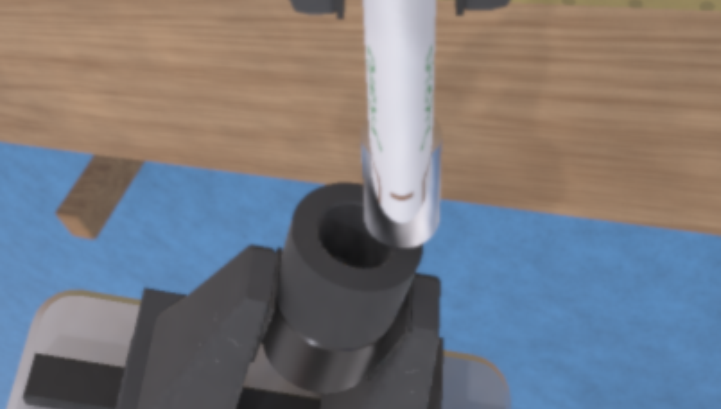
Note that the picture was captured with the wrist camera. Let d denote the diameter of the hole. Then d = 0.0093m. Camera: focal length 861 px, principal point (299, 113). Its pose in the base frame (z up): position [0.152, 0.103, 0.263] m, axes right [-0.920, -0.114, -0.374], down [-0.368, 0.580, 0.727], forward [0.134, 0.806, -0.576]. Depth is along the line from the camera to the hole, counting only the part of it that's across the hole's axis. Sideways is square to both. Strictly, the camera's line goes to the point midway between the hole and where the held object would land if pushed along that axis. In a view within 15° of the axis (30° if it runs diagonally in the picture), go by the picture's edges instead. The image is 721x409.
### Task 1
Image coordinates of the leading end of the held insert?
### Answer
(401, 219)

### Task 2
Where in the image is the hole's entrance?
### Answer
(357, 233)

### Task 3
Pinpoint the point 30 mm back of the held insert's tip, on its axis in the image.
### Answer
(399, 7)

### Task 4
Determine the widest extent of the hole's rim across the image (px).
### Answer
80 px

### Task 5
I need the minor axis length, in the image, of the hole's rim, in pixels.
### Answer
61 px

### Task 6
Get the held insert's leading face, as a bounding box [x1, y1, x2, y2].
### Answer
[367, 193, 437, 247]

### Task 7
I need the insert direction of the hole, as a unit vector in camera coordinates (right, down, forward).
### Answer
[-0.18, 0.71, 0.69]

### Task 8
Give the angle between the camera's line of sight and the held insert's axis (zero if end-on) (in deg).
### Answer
38.8°

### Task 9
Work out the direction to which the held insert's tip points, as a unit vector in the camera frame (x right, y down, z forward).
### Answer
[0.09, 0.72, 0.69]

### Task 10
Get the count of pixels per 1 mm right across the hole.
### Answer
8.7

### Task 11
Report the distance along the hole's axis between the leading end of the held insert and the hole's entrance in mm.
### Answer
3.8 mm

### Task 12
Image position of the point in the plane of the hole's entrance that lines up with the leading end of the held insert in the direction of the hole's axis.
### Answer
(393, 240)

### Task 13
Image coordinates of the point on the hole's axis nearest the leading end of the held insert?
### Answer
(365, 213)

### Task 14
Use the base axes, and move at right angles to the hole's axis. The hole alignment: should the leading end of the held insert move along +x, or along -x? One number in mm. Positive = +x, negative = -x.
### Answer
4.1

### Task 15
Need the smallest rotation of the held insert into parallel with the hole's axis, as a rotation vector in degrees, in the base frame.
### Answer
[5, 3, -14]

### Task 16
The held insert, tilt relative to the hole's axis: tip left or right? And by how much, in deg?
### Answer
right, 14.5°

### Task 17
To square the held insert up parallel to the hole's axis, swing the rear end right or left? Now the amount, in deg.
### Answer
right, 14.5°

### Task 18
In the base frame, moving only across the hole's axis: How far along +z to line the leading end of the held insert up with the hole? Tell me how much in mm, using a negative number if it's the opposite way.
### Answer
1.2

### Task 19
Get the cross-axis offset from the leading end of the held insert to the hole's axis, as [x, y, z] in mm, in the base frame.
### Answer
[4.1, -0.2, 1.2]
